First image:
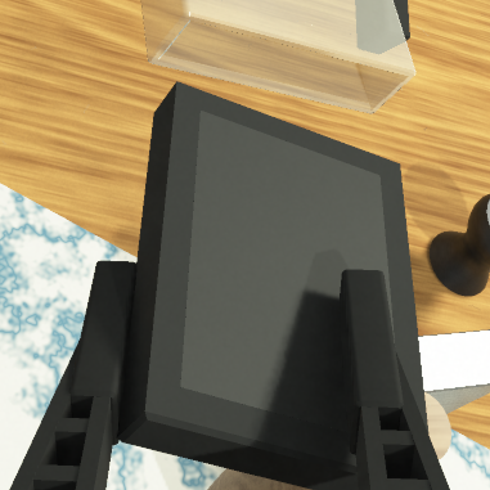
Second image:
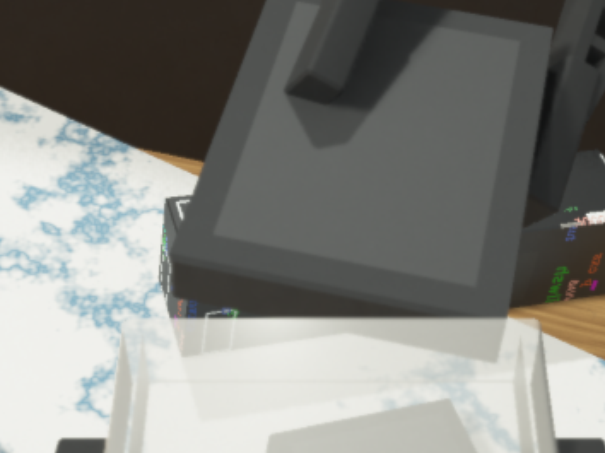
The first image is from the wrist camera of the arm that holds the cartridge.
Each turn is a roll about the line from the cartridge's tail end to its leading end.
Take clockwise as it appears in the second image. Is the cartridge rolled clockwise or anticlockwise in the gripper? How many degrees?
anticlockwise, 26.8°

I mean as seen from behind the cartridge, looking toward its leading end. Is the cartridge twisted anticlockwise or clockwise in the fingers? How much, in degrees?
clockwise, 26.8°

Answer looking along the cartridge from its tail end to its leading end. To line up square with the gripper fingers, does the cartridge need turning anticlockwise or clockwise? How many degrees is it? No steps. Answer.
anticlockwise, 26.8°

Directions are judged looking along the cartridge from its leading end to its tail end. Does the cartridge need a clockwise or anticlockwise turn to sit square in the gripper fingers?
clockwise

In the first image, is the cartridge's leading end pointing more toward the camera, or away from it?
away
